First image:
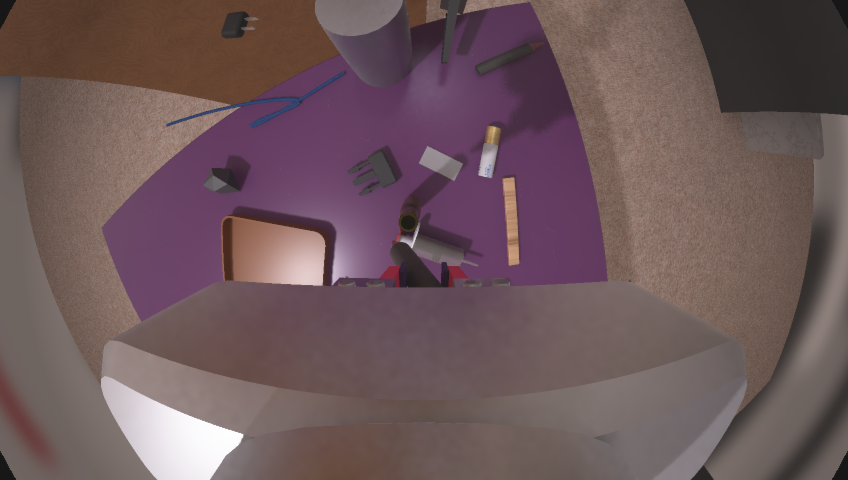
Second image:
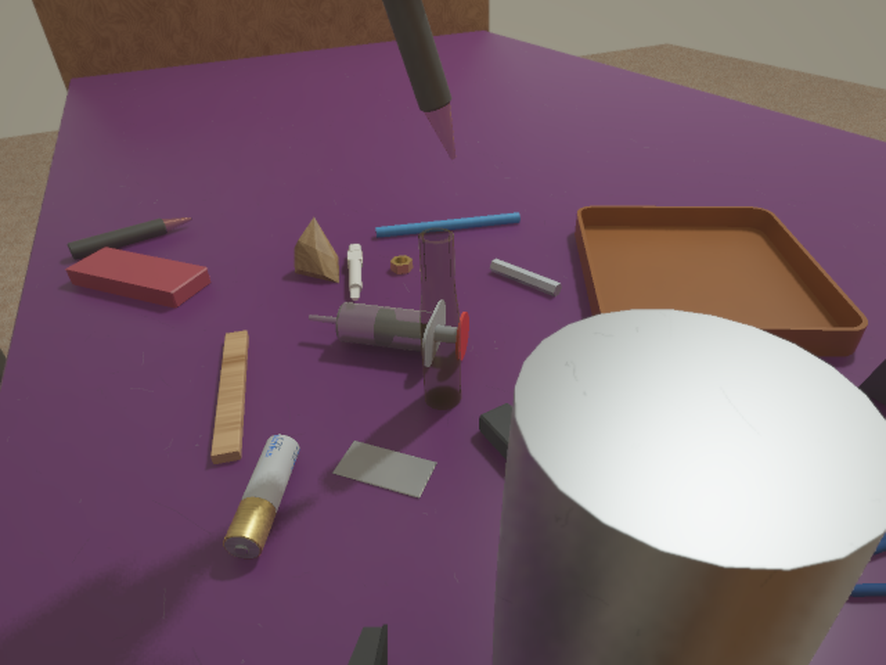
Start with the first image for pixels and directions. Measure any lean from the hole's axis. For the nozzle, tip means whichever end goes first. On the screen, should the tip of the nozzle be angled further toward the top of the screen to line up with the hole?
No

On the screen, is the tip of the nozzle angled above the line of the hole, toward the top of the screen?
Yes

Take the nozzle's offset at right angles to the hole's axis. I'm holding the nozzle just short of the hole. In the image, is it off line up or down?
down

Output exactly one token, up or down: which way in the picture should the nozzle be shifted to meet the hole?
up

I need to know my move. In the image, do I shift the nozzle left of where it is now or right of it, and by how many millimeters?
Right of it, 8.3 mm

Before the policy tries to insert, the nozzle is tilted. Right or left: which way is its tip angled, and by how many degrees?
Left, 16 degrees
